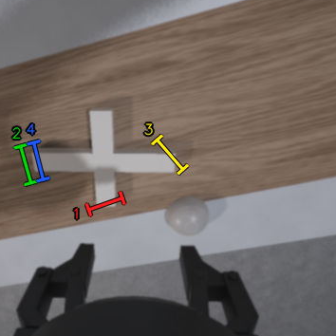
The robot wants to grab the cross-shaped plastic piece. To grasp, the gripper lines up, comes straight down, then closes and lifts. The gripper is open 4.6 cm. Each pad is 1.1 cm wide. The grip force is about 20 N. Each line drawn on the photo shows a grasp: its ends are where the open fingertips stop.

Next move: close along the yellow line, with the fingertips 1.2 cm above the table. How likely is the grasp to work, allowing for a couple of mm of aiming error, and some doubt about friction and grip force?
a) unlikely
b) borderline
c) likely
a
